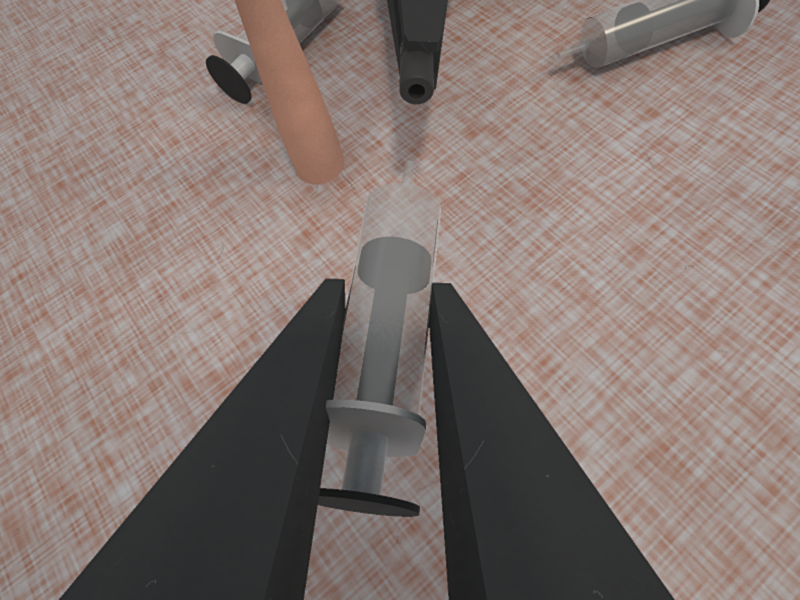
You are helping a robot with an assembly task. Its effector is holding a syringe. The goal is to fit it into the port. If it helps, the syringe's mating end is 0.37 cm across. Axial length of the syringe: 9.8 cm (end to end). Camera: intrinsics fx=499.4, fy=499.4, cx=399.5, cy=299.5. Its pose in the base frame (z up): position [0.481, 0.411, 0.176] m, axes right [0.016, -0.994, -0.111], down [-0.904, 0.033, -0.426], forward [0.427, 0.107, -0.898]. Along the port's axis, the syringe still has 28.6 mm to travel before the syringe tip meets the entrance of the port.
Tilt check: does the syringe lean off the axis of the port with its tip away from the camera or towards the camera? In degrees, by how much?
0°
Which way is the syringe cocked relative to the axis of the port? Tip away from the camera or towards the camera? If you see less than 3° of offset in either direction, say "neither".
neither
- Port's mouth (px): [416, 91]
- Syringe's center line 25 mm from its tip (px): [400, 230]
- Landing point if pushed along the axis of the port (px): [411, 98]
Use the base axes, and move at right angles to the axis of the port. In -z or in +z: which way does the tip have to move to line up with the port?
+z
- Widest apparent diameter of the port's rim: 17 px
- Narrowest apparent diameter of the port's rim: 14 px
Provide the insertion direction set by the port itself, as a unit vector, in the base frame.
[1.00, 0.00, -0.05]
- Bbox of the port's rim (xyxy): [408, 84, 425, 98]
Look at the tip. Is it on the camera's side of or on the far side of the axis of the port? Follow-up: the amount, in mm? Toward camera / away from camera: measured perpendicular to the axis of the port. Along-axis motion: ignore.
3 mm to the far side
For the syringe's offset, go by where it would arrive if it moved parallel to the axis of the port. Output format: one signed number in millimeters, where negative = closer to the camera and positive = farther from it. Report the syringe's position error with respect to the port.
3
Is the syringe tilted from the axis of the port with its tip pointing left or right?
Right
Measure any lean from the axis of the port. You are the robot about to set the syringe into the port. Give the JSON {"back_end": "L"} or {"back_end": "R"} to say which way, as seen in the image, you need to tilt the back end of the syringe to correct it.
{"back_end": "R"}
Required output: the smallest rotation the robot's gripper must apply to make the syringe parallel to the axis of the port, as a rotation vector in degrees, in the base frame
[0, -1, 6]
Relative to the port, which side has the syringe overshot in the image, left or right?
Left
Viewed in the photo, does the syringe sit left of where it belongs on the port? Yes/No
Yes
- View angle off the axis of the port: 39°
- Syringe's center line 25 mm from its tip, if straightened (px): [409, 231]
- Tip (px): [410, 163]
